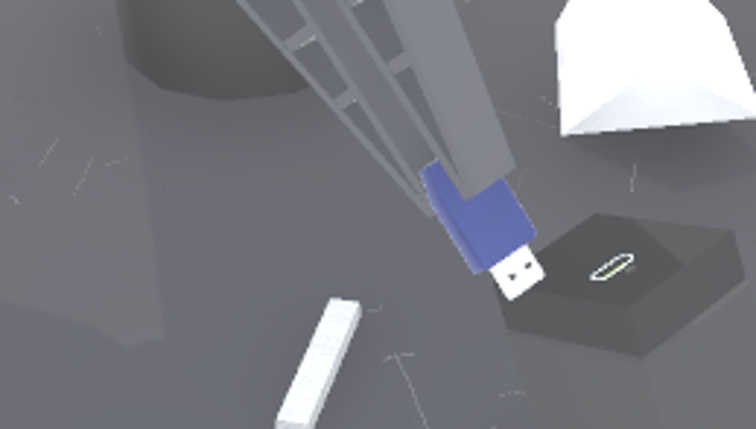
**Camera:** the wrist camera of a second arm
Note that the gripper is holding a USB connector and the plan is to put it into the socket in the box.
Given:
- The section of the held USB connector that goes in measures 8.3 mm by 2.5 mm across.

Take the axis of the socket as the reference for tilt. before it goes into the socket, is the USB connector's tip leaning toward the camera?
yes
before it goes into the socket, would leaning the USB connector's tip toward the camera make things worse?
yes
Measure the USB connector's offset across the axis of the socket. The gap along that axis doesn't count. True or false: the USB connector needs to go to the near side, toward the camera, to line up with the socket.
False
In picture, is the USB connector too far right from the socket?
No
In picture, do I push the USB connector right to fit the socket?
Yes
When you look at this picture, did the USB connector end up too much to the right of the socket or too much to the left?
left
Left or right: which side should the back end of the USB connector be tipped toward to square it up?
Right
